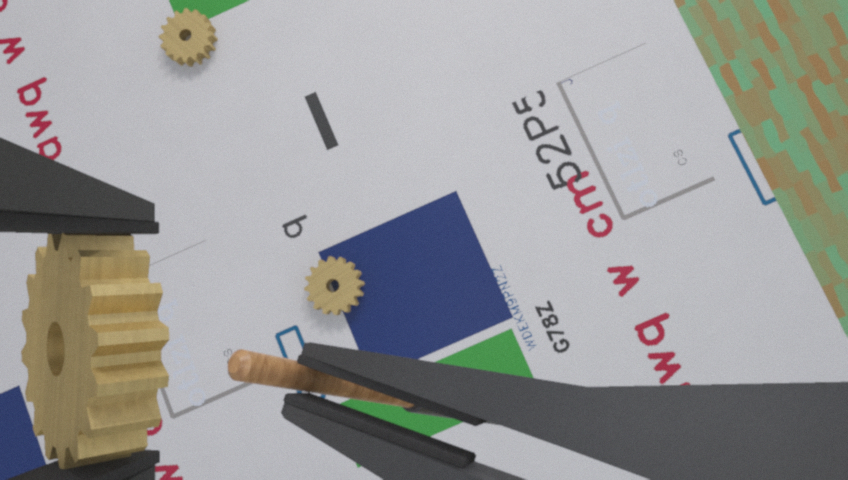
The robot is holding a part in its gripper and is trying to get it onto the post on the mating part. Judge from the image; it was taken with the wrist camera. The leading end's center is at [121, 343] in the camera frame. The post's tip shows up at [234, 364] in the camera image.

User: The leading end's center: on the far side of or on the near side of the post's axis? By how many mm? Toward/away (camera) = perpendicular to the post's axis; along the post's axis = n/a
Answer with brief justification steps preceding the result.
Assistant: Leading end at [121, 343], post at [234, 364]
Gap along the axis ≈ 23.7 mm
Pushed straight on, it lands at [239, 364]
Its miss has a component of 5.5 px to the near side
Scale that way ≈ 4.29 px/mm
Offset = 5.5 / 4.29 = 1.3 mm
Answer: near side, 1.3 mm
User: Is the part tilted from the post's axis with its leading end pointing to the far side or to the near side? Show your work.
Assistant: If it were straight, the part would be seen about 53° from end-on
It's seen about 69° from end-on
Its tail end leans 69 - 53 = 16° to the far side, so its leading end points to the near side
Answer: near side
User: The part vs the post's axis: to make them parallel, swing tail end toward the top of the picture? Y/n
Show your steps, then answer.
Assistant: Leading end at [121, 343]
10 mm back along its center line: [45, 349]
If it were straight, that would be at [57, 331]
The difference has a component of 20.6 px toward the bottom of the picture
At about 7.8 px/mm, that's 20.6 / 7.8 = 2.6 mm
Its tail end leans asin(2.6 / 10) = 15° that way, so its leading end points toward the top of the picture
Answer: yes
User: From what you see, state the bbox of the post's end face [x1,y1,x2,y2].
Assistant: [227, 355, 240, 372]
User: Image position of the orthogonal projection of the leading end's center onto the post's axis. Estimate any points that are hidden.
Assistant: [115, 342]
